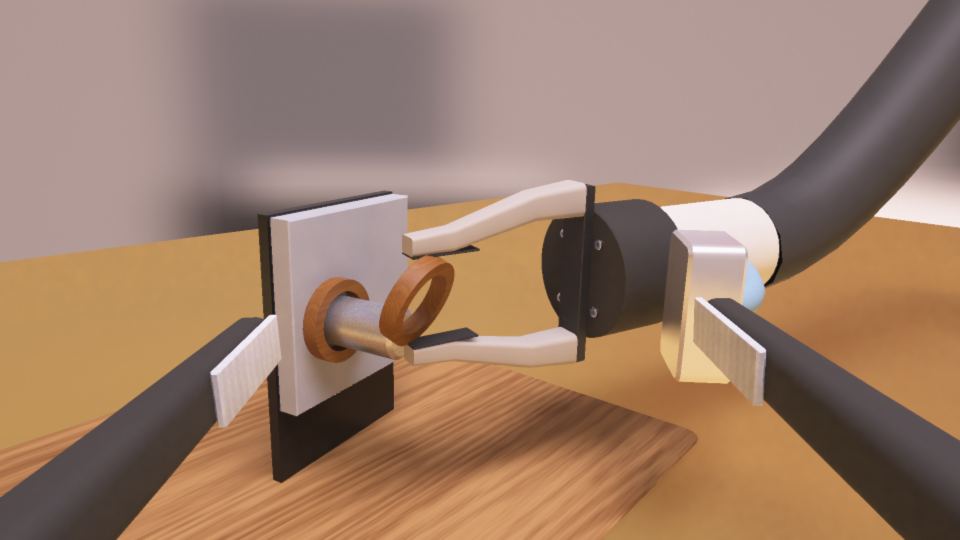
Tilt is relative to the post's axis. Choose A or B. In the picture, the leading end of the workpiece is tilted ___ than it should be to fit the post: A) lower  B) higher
B

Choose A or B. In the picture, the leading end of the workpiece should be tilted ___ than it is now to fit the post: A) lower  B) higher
A

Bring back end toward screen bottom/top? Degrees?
Toward screen top, 20°

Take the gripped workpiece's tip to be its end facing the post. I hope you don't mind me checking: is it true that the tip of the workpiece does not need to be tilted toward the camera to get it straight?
Yes

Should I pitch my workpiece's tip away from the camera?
Yes.

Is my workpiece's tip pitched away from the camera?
No.

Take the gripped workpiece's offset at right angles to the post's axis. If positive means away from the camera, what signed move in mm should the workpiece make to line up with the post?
+20.7 mm

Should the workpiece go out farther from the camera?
Yes

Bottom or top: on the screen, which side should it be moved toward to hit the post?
bottom

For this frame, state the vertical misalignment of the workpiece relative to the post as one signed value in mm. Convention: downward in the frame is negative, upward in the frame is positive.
+17.7 mm

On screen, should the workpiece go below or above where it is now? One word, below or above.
below
